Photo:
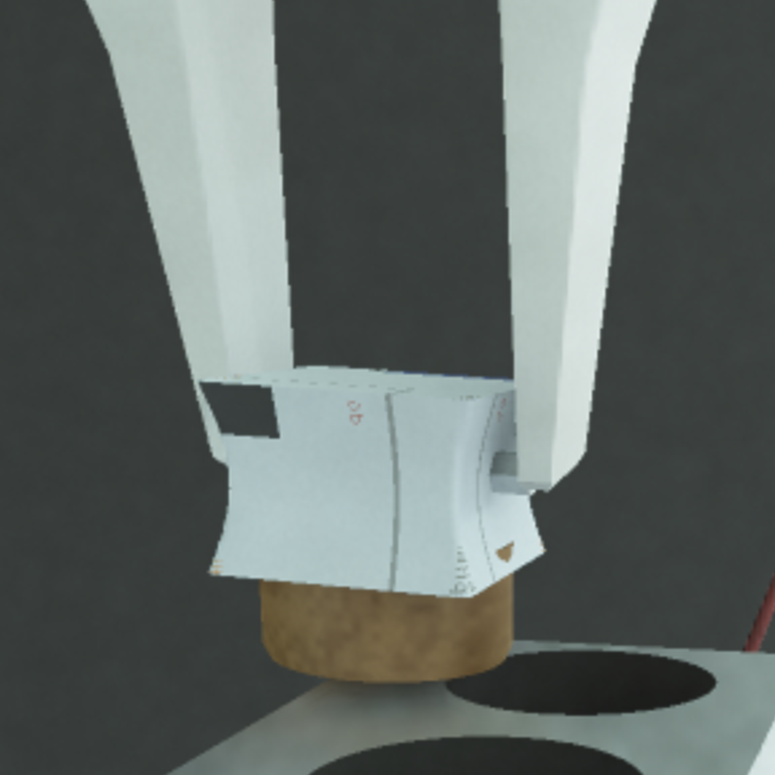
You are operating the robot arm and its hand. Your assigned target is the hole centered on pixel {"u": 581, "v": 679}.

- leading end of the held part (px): (389, 652)

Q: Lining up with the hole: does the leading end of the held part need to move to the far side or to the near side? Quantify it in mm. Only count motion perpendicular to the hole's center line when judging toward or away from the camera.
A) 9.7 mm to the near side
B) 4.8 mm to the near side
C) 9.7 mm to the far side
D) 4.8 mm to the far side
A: B

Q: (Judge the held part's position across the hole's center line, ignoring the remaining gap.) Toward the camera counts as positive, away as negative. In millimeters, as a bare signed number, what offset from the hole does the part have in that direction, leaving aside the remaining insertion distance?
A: -4.8
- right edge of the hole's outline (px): (715, 677)
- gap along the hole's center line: 2.8 mm
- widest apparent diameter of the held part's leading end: 235 px
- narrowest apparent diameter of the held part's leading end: 57 px
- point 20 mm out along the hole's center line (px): (579, 513)

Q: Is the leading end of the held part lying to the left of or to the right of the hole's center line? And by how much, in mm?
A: left, 23.5 mm

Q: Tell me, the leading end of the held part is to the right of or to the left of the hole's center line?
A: left
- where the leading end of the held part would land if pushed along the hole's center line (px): (390, 674)
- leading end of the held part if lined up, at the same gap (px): (581, 657)
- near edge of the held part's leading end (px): (382, 682)

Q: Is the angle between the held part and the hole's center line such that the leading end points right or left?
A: left

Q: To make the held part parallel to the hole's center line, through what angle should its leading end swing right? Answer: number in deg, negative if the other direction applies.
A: +2
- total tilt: 3 degrees
